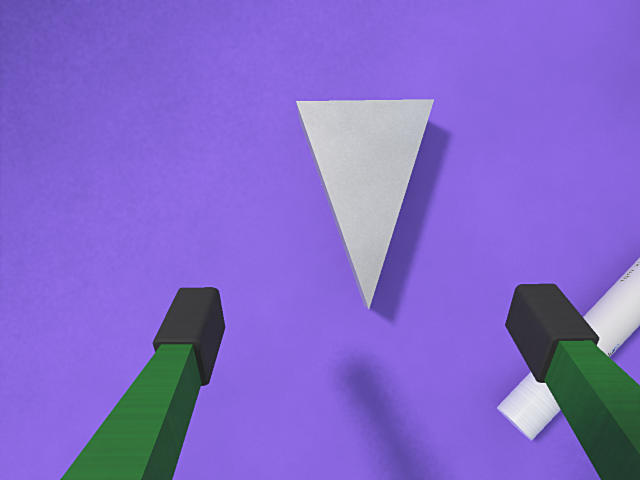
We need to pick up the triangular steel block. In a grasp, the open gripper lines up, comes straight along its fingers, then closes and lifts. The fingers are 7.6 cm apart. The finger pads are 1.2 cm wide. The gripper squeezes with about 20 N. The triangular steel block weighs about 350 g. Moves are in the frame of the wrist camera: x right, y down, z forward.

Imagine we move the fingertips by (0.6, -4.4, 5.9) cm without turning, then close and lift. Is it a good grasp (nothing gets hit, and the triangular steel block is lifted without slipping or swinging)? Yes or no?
Yes

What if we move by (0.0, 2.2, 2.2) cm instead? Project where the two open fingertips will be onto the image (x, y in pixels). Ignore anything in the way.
(239, 365) and (477, 363)

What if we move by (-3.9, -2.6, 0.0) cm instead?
(77, 212) and (363, 208)

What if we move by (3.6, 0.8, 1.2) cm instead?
(354, 327) and (613, 325)
